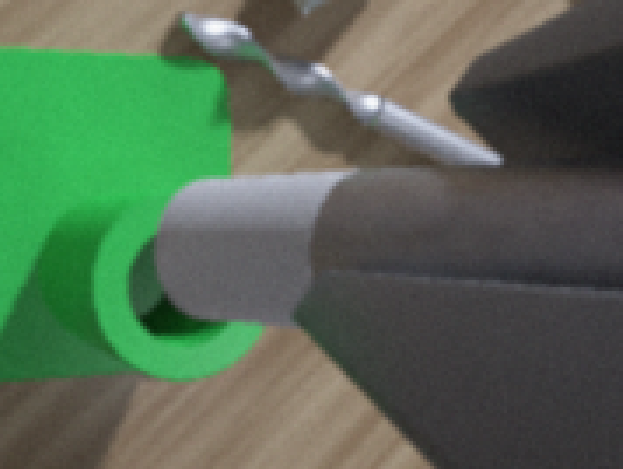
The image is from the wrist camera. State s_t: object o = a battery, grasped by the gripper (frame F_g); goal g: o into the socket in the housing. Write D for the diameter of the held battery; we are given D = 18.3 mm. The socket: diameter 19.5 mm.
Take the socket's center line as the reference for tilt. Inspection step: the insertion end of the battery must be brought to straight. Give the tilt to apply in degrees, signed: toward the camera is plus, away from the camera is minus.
-19°
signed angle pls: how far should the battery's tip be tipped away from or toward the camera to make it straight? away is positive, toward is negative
+19°
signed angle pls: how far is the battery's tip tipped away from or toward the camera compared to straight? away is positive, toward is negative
-19°
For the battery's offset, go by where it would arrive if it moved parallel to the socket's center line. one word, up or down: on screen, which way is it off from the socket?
up
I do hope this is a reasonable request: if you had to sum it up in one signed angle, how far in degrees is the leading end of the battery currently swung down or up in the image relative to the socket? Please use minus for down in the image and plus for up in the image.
-4°
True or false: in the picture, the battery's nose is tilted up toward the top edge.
False
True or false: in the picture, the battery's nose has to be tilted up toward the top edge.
True
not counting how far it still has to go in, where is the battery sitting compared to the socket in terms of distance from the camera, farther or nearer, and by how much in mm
nearer, 6.3 mm
